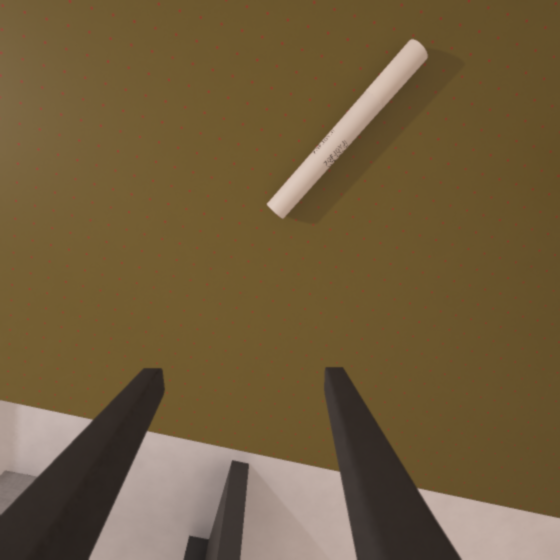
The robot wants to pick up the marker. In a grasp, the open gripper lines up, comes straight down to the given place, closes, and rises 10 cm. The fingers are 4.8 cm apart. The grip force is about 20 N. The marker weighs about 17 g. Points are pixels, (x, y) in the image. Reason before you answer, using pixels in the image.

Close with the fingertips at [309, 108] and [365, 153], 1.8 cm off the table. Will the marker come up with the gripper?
Way in: clear.
Between the pads: nothing. They close 0.2 cm short of it.
Answer: No.
